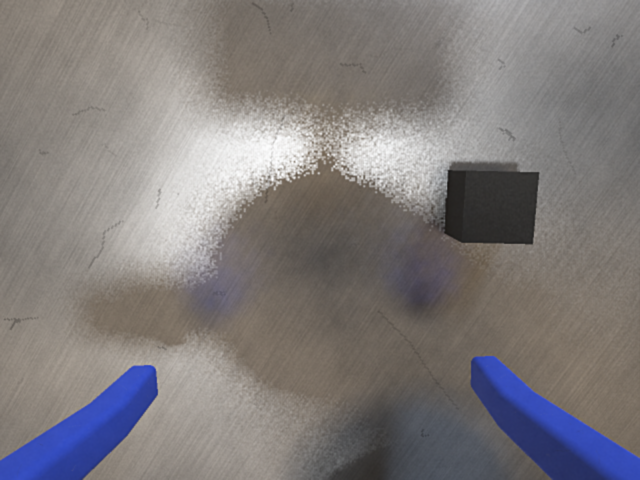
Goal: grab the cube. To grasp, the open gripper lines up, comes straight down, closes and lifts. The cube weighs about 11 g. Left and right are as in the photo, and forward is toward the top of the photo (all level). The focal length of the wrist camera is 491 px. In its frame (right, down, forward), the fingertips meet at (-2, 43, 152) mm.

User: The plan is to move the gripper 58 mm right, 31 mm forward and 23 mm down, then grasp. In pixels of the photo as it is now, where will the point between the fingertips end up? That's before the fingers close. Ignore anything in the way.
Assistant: (482, 265)

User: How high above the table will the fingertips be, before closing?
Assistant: 15 mm

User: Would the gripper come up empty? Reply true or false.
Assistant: true

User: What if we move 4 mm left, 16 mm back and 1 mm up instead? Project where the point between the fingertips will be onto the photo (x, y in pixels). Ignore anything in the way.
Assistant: (300, 428)

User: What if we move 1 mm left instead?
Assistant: (309, 377)
